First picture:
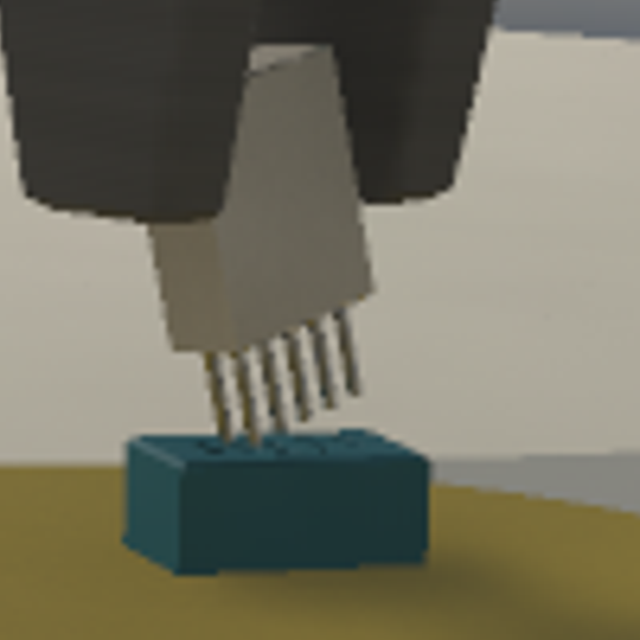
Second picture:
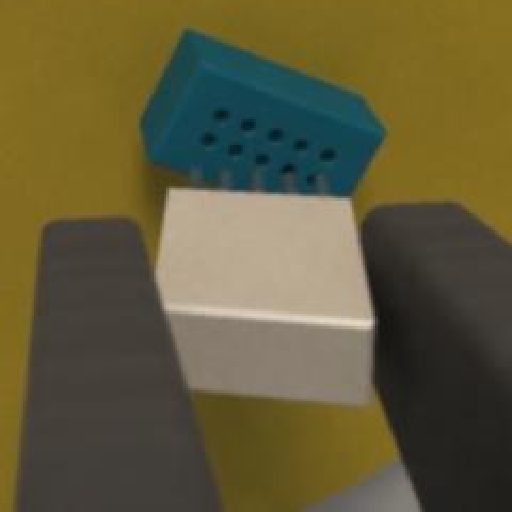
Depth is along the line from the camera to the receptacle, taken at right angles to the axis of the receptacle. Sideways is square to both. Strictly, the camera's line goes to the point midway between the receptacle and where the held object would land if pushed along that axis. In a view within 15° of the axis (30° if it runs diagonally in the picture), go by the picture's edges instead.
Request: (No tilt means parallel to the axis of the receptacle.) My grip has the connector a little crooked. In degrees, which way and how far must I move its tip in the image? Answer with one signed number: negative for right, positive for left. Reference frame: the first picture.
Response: 12°
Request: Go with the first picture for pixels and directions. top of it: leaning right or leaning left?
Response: left
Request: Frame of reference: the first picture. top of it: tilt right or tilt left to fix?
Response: right
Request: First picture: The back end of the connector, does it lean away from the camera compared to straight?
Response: No
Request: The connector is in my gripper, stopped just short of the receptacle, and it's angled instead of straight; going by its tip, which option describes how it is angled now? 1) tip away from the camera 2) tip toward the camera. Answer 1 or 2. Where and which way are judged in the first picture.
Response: 1
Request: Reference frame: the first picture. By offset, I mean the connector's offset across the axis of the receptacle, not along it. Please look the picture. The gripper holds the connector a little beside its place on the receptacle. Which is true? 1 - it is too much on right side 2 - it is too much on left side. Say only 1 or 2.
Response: 1
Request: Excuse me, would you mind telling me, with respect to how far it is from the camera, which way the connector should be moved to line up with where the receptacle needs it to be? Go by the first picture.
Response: Farther from the camera
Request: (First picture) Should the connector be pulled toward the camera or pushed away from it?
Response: pushed
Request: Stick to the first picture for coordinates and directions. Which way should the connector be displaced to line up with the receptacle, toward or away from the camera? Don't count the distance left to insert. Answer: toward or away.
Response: away
